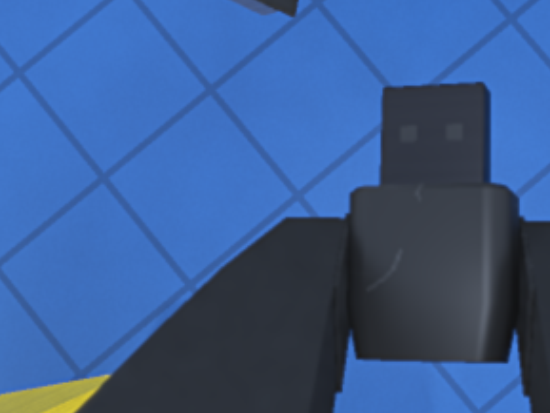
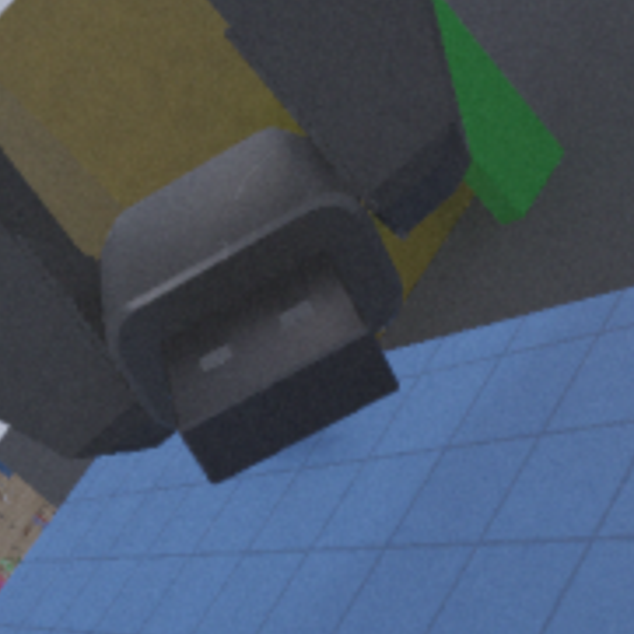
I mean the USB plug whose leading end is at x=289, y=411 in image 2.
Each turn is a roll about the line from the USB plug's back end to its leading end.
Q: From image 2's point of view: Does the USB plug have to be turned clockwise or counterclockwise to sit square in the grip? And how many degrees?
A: 14° counterclockwise
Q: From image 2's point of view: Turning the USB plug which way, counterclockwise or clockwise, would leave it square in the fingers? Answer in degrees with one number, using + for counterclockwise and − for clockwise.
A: 14
